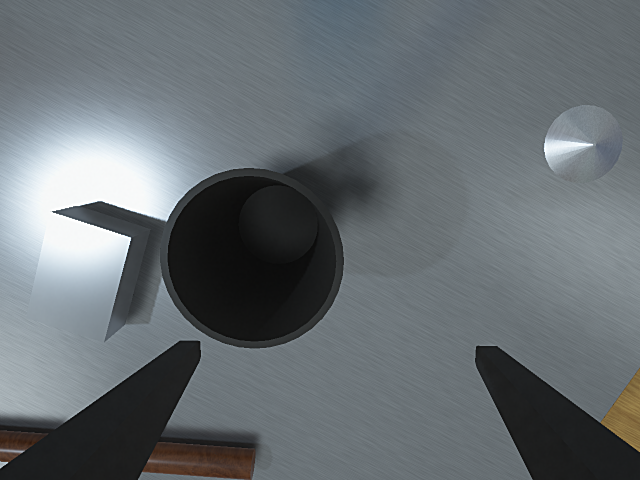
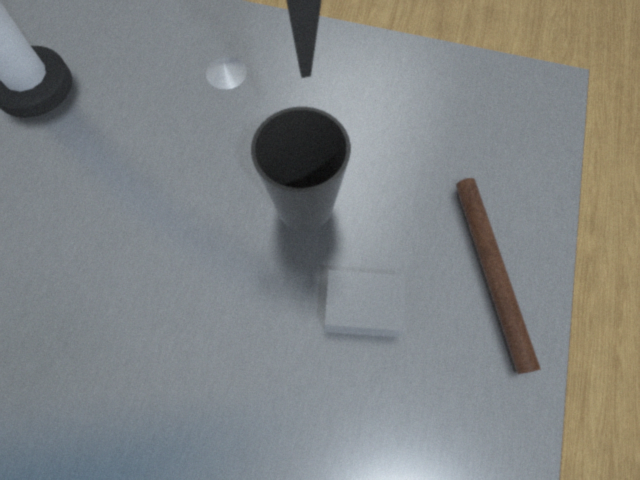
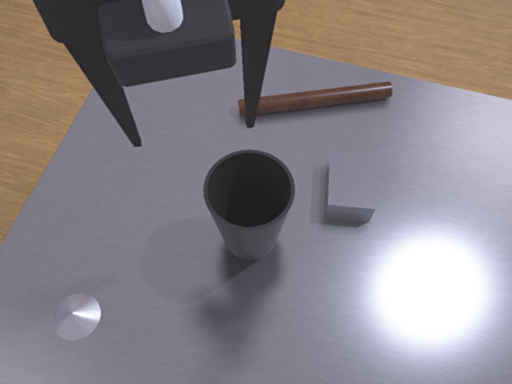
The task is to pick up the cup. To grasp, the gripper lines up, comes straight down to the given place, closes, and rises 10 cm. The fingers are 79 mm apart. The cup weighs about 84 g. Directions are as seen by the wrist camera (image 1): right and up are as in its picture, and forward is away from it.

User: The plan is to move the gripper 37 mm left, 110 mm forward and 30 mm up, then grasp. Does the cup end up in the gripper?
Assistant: No
